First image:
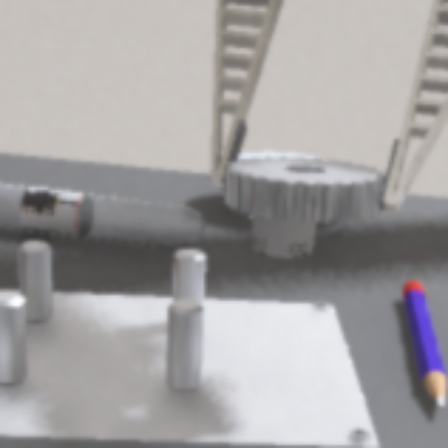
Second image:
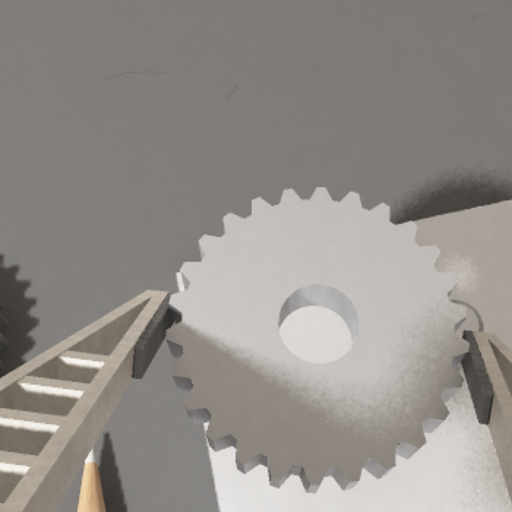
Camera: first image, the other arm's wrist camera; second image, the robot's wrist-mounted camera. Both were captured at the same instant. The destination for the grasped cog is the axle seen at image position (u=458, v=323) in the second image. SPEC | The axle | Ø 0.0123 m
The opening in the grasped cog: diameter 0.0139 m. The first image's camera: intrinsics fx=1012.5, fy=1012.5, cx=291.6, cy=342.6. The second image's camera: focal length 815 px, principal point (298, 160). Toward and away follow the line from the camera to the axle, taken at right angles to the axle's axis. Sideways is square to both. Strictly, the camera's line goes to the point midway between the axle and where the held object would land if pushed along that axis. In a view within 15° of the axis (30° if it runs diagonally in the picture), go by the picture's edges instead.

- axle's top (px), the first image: (186, 304)
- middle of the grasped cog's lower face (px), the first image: (303, 205)
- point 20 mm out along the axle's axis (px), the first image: (188, 246)
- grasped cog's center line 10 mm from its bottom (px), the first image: (305, 175)
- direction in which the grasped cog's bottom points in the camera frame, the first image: [-0.06, 0.94, 0.33]
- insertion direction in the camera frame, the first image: [-0.07, 0.93, 0.37]
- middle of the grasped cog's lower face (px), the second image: (314, 342)
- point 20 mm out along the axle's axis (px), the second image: (476, 291)
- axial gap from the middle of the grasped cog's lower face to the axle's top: 3.40 cm
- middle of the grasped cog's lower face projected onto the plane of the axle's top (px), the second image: (309, 389)
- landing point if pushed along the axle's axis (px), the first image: (295, 302)

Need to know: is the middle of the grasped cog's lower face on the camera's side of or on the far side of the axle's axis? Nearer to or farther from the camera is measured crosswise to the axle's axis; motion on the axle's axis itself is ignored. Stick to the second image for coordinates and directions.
camera's side

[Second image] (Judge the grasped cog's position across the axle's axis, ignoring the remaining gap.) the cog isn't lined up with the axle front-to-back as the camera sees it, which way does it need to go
back, away from the camera

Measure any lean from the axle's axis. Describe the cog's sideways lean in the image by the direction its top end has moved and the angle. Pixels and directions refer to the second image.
Right, 2.1°

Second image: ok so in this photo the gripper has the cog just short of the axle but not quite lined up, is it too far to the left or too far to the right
too far to the left

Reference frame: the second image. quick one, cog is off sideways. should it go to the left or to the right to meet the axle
to the right

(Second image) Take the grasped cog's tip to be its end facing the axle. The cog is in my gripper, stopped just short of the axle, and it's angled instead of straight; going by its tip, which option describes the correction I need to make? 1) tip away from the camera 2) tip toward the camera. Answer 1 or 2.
2

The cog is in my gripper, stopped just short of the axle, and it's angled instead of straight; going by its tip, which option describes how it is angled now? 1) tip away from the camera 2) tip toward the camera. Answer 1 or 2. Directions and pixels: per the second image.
1

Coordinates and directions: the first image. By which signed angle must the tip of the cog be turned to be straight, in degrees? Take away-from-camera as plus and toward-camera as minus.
+2.4°

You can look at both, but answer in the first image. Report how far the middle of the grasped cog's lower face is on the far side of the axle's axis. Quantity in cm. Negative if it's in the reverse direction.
0.85
